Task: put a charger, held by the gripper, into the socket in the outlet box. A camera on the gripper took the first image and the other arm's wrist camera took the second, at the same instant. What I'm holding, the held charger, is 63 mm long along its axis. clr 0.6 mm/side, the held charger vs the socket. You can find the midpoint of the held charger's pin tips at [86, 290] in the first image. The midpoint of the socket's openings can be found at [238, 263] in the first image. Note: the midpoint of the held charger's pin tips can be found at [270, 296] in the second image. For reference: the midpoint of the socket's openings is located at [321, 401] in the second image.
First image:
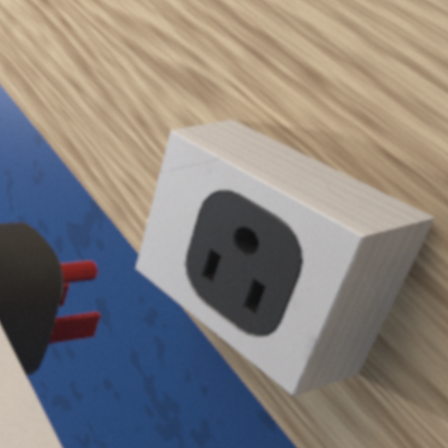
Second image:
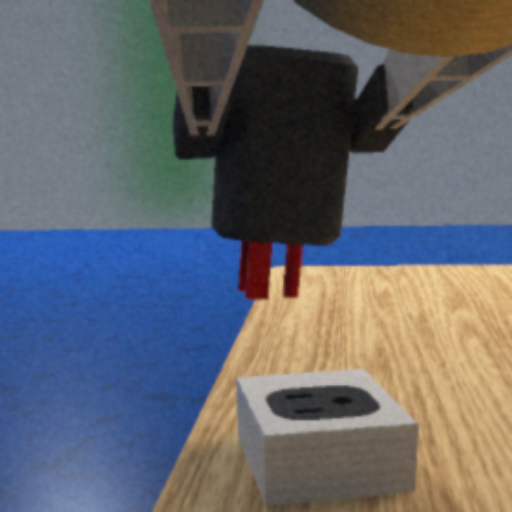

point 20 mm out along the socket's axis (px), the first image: [168, 281]
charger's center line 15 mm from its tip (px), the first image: [32, 297]
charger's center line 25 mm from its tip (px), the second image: [277, 205]
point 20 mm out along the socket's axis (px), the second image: [322, 332]
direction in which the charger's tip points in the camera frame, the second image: [-0.07, 0.94, 0.32]
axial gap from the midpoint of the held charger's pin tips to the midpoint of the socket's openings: 2.74 cm
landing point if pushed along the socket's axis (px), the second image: [271, 388]
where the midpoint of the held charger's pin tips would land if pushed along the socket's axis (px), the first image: [176, 268]

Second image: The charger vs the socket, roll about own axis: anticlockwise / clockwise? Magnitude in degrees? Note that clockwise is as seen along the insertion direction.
1° anticlockwise

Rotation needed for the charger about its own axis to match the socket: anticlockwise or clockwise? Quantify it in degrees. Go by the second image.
1° clockwise

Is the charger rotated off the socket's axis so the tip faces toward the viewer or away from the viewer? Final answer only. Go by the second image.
toward

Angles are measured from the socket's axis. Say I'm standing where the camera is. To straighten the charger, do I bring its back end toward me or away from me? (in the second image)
Toward

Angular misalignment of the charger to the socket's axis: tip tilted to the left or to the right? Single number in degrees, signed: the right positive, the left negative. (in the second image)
-6

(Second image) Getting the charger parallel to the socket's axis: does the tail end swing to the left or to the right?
left

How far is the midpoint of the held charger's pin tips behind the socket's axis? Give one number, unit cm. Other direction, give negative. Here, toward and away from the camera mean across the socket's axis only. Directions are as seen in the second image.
1.28
